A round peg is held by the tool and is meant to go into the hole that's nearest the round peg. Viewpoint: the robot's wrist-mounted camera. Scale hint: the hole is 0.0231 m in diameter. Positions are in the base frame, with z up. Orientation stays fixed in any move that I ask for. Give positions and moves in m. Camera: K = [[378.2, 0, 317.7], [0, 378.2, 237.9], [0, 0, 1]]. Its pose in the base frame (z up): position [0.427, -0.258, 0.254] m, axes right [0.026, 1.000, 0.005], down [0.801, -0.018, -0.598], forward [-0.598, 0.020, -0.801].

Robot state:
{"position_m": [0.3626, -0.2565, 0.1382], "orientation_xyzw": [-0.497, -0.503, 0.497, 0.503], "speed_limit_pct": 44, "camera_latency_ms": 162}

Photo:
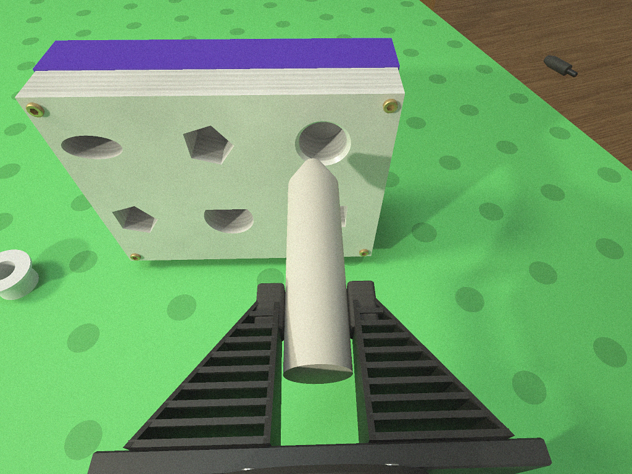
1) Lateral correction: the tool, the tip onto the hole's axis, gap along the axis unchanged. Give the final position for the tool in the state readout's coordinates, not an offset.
[0.3626, -0.2514, 0.1354]
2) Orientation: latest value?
[-0.497, -0.503, 0.497, 0.503]
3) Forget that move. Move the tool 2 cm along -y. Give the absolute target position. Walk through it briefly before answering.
Now at [0.3626, -0.2565, 0.1382]
Move by [0.0000, -0.0200, 0.0000]
x: 0.3626 + 0.0000 = 0.3626
y: -0.2565 - 0.0200 = -0.2765
z: 0.1382 + 0.0000 = 0.1382
Final answer: [0.3626, -0.2765, 0.1382]
